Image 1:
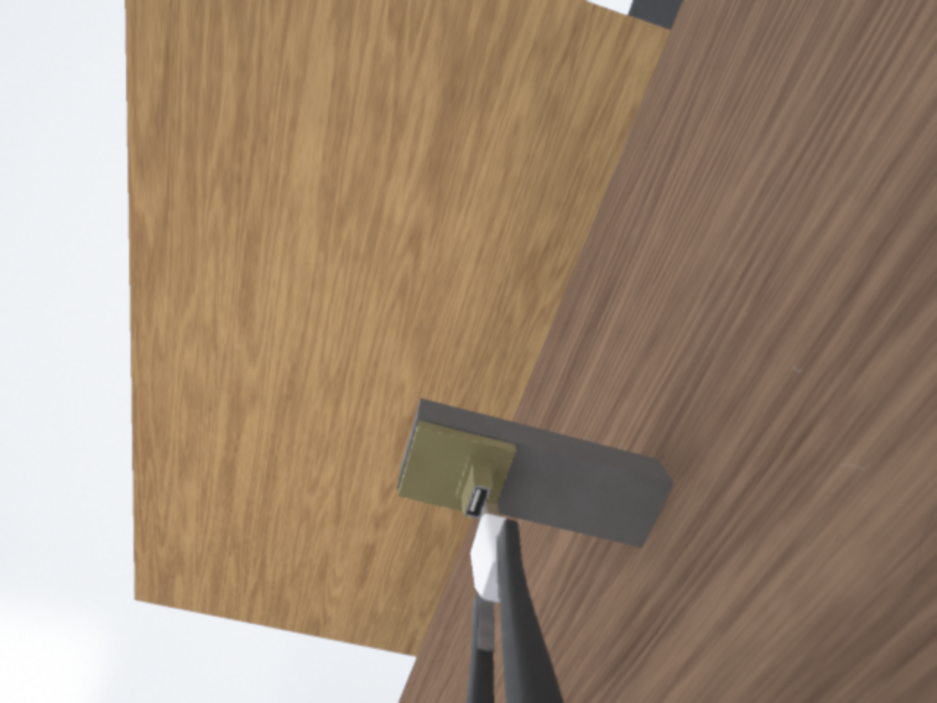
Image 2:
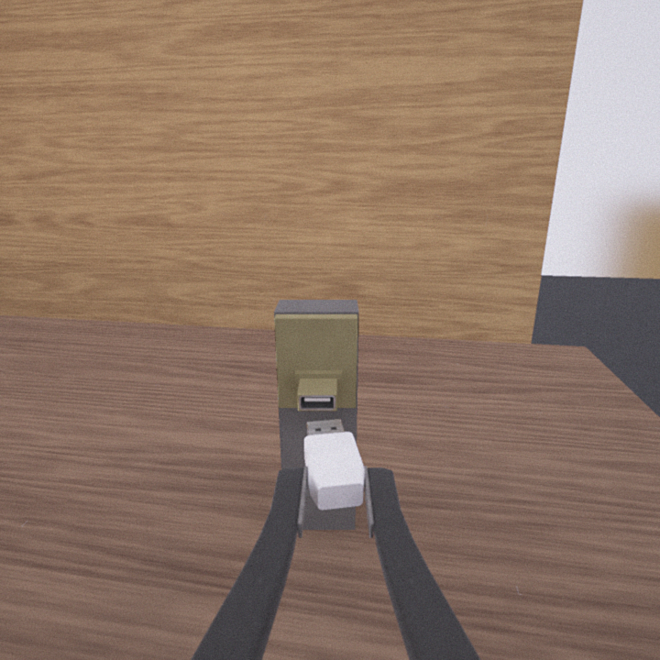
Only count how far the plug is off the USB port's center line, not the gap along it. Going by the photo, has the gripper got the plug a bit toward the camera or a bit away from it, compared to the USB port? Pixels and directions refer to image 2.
A bit away from the camera, 1.9 mm.
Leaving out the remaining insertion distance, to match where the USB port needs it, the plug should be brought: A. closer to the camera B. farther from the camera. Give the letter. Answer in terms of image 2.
A
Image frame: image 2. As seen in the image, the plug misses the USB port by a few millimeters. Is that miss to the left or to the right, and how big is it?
To the right, 2.9 mm
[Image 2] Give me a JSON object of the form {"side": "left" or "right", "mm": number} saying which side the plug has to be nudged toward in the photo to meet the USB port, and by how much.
{"side": "left", "mm": 2.9}
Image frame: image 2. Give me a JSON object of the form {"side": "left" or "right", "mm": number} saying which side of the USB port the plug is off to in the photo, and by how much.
{"side": "right", "mm": 2.9}
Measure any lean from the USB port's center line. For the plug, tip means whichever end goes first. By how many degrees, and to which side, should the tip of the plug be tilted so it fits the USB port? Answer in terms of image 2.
9° to the right
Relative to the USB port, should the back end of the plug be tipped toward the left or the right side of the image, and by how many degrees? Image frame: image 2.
Toward the left side, 9 degrees
